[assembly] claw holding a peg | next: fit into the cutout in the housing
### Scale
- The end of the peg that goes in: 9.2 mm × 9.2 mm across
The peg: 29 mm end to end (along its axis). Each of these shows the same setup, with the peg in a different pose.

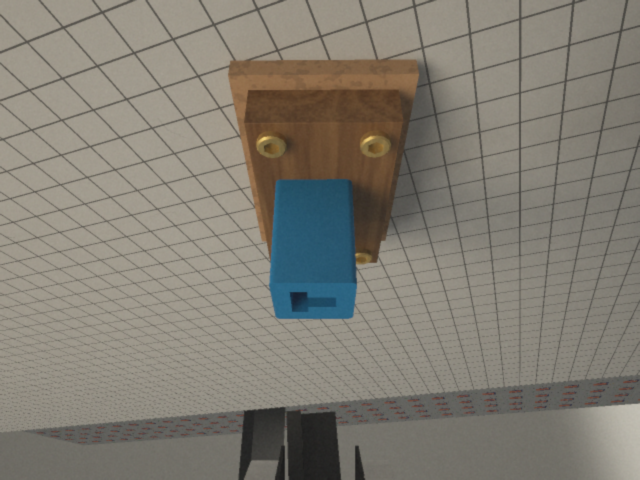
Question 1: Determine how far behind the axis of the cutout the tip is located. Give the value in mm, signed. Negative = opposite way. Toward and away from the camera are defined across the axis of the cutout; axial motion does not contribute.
-3.1

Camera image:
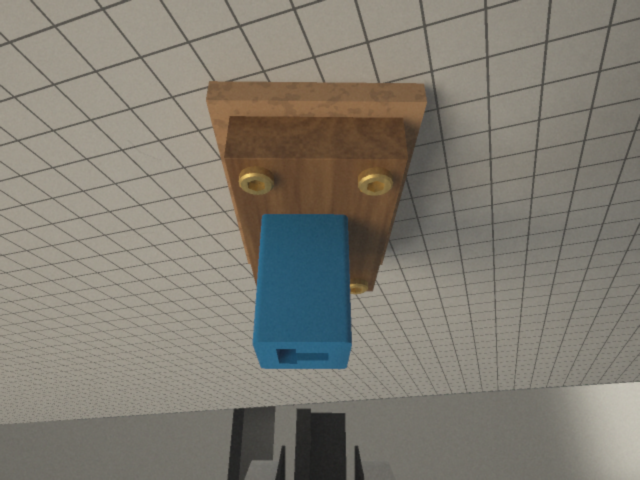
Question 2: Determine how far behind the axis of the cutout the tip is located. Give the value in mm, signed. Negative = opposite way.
1.1

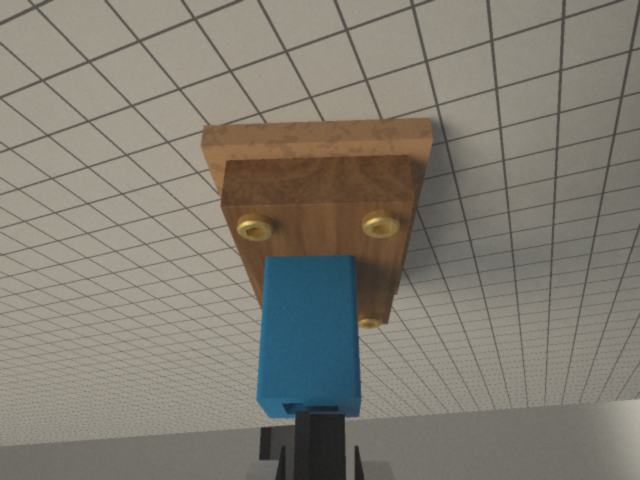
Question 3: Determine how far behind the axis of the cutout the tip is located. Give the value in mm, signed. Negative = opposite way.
-0.1

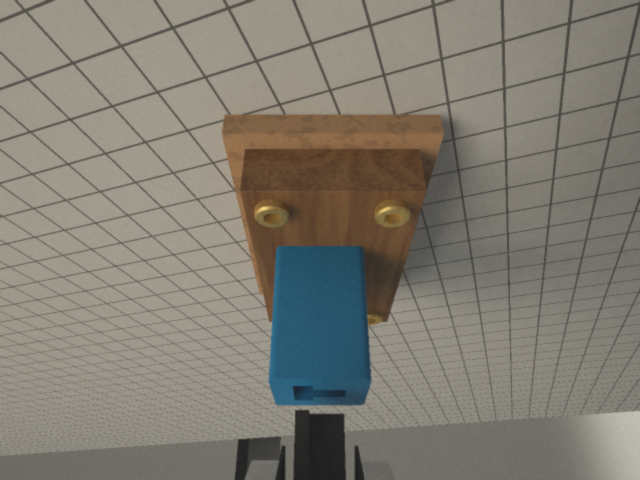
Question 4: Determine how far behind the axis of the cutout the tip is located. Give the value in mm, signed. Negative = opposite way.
0.0

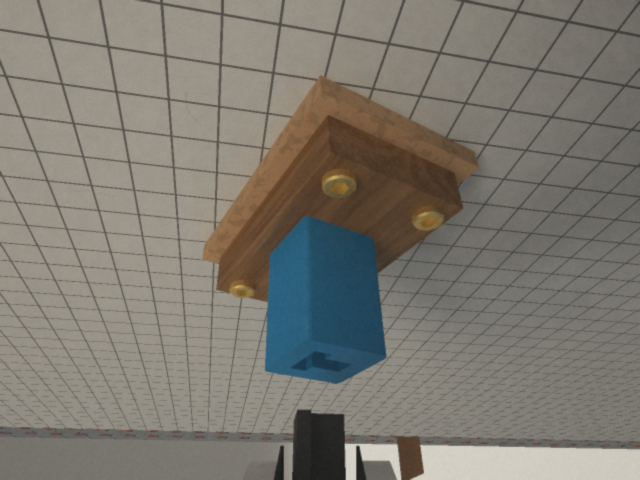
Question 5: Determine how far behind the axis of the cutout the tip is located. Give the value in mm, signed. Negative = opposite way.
0.5

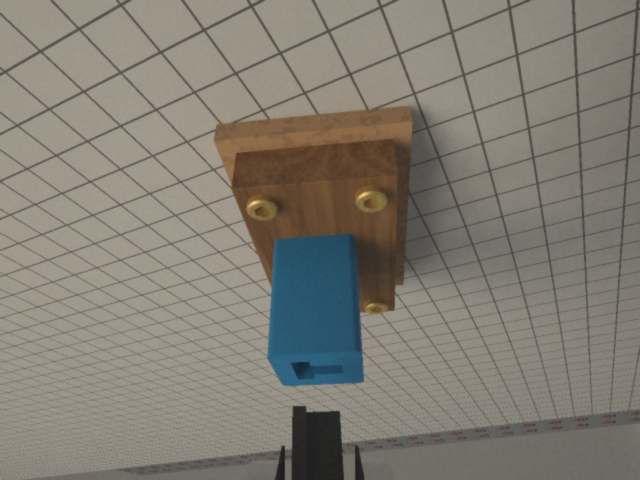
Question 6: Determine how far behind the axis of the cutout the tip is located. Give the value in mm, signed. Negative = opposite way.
-2.1
